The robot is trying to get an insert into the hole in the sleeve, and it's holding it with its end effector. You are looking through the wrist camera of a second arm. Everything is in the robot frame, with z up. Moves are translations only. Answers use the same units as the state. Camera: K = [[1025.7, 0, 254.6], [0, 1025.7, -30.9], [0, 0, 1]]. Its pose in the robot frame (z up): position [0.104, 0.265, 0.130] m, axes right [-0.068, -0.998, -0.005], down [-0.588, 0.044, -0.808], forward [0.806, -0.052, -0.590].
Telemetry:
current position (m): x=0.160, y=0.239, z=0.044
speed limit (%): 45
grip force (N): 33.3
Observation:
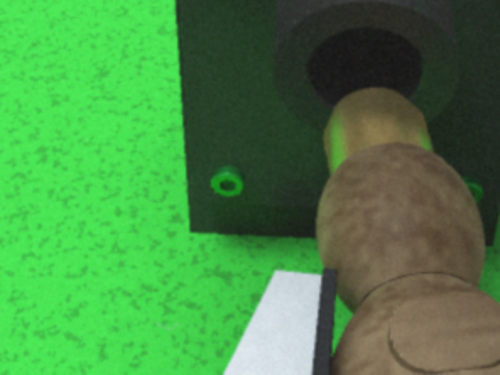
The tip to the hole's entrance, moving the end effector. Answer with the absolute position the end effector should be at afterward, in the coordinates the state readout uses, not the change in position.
x=0.164, y=0.239, z=0.047
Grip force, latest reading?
33.3 N
